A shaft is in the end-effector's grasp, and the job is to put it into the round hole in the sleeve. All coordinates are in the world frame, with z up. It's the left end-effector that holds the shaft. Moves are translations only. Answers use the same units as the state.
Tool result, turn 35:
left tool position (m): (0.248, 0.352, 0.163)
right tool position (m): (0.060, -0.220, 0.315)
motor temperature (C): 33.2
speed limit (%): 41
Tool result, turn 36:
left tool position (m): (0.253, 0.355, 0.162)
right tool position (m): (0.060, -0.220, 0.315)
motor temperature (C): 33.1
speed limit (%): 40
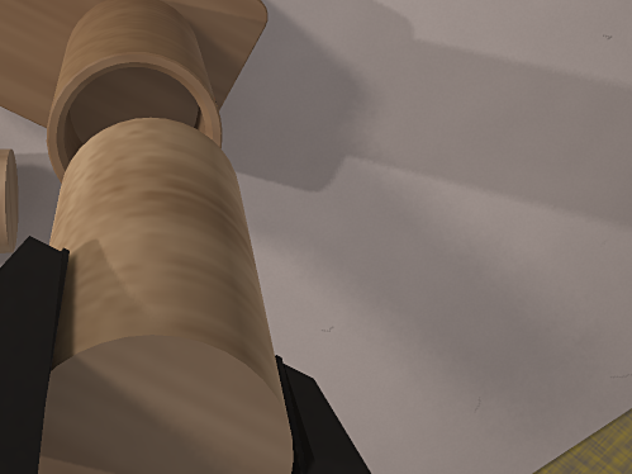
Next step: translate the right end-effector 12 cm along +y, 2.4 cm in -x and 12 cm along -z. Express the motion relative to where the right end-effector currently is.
(-0.024, 0.120, -0.120)
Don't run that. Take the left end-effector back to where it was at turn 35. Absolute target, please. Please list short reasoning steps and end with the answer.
Now at (0.253, 0.355, 0.162)
Move by (-0.005, -0.003, 0.001)
x: 0.253 - 0.005 = 0.248
y: 0.355 - 0.003 = 0.352
z: 0.162 + 0.001 = 0.163
Final answer: (0.248, 0.352, 0.163)
